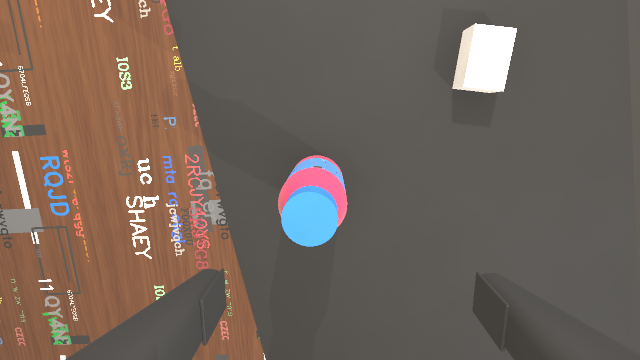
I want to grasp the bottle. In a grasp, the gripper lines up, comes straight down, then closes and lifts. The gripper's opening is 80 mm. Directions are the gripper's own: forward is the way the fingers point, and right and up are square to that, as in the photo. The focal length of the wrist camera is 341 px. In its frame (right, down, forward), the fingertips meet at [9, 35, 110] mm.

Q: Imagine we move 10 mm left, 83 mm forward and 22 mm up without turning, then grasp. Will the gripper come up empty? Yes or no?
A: Yes

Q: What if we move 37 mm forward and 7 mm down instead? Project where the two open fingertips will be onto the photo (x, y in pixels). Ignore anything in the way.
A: [251, 258] and [436, 260]

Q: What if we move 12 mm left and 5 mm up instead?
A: [188, 273] and [437, 277]

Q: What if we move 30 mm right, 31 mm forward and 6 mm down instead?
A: [319, 264] and [515, 266]

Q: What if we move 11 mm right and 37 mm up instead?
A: [254, 177] and [522, 179]

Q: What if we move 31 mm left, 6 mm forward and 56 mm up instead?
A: [124, 114] and [379, 113]

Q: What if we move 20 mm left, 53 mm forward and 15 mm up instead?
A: [214, 201] and [385, 203]

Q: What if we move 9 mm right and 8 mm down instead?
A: [254, 310] and [500, 314]
